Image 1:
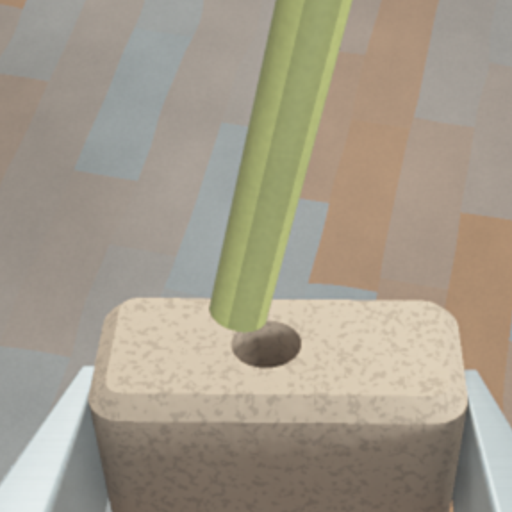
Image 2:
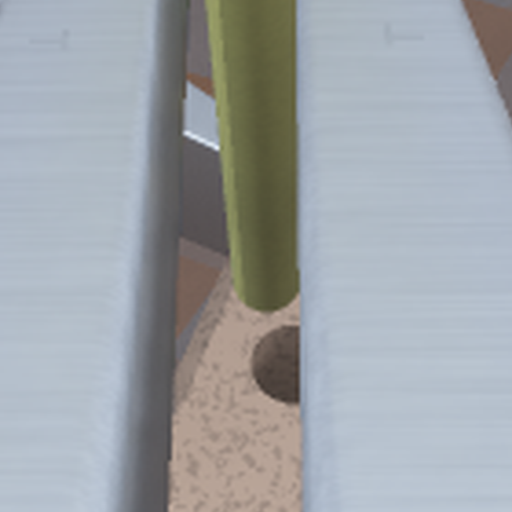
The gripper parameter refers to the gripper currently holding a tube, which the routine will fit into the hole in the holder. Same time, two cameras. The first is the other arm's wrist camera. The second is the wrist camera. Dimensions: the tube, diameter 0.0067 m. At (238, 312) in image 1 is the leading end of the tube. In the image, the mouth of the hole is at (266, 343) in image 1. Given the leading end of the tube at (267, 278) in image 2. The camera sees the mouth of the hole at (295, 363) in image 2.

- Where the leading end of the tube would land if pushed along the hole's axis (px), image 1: (241, 367)
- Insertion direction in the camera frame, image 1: [-0.02, 0.69, 0.72]
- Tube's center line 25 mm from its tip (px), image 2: (261, 179)
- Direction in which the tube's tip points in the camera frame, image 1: [-0.24, 0.70, 0.67]

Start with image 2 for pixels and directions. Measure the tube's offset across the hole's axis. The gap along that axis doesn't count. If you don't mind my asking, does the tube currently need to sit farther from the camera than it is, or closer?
closer

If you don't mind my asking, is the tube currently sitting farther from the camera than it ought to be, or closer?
farther
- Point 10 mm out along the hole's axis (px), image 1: (264, 279)

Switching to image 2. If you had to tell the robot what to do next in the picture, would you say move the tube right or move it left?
I'd say move it right.
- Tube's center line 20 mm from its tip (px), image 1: (275, 160)

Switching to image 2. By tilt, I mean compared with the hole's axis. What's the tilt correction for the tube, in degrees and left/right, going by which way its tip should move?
1.7° left

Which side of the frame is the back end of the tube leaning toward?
Left
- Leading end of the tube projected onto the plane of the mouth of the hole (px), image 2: (265, 325)

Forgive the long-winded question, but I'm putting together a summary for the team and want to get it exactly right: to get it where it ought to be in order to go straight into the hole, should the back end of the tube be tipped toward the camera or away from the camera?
Away

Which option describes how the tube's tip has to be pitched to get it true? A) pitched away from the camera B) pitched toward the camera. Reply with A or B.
B
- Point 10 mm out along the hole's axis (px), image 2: (298, 308)
